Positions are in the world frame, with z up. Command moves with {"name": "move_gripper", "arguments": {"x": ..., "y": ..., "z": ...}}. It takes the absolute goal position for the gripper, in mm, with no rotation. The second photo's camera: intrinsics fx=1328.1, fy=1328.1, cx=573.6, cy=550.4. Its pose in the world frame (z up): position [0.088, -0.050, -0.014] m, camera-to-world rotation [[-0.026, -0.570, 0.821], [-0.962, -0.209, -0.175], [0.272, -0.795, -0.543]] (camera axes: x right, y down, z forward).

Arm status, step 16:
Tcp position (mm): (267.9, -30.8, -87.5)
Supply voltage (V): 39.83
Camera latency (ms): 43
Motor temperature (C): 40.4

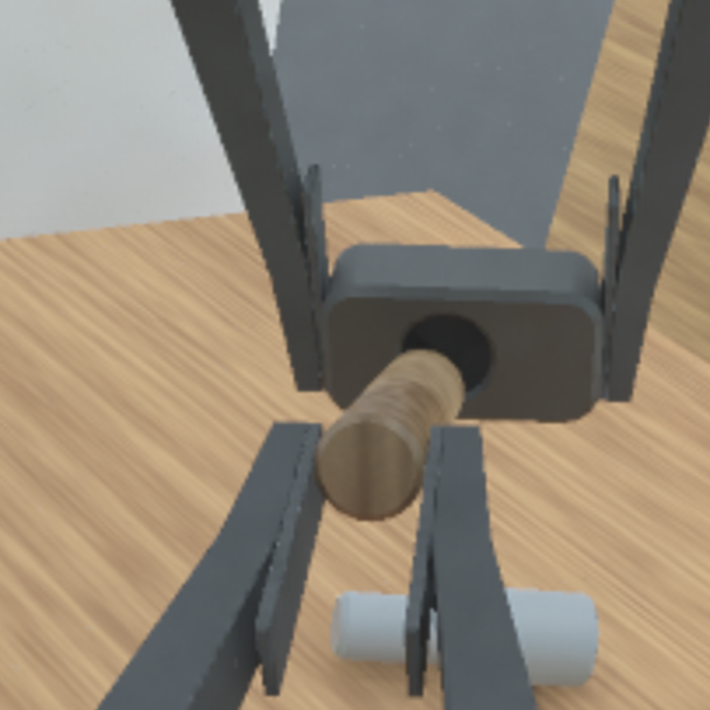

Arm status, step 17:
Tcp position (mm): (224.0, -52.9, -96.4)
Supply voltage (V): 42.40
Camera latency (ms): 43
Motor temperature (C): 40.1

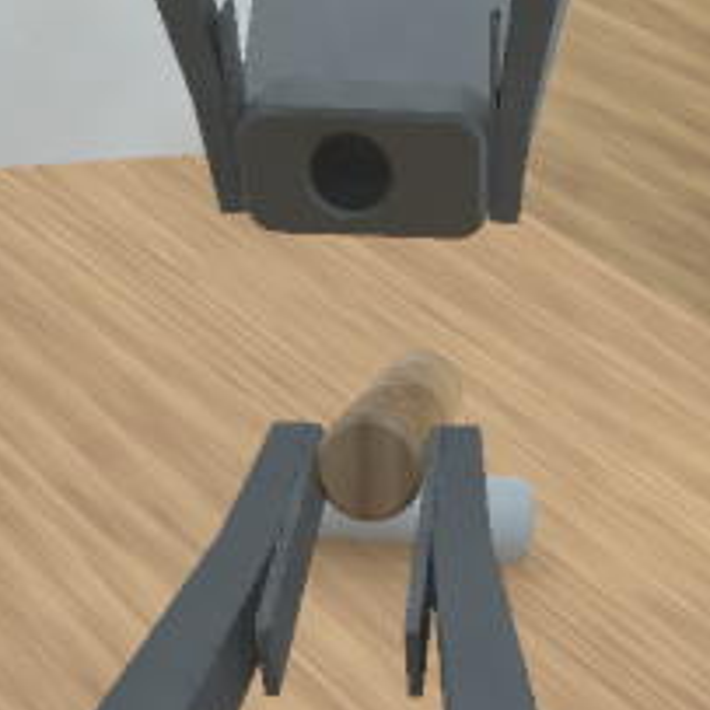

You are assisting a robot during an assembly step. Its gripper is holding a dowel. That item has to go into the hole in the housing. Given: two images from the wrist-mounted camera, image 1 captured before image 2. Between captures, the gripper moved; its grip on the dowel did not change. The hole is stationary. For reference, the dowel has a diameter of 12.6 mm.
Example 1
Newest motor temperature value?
40.1 C

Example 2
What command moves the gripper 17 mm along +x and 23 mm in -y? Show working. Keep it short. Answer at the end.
Now at (224.0, -52.9, -96.4)
Move by (17.0, -23.0, 0.0)
x: 224.0 + 17.0 = 241.0
y: -52.9 - 23.0 = -75.9
z: -96.4 + 0.0 = -96.4
Answer: {"name": "move_gripper", "arguments": {"x": 241.0, "y": -75.9, "z": -96.4}}

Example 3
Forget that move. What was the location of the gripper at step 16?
(267.9, -30.8, -87.5)
